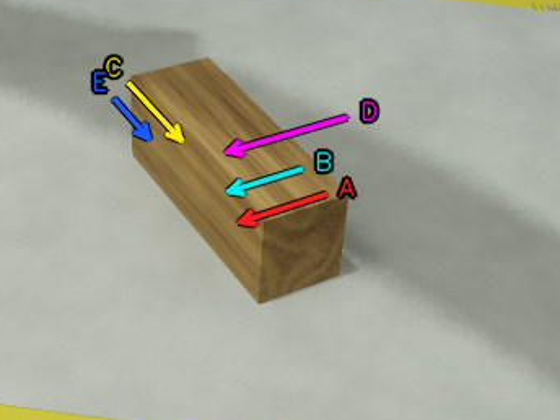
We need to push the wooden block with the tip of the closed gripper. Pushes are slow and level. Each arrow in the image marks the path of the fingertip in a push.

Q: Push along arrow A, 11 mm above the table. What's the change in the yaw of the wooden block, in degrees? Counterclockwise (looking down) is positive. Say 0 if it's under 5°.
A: -30
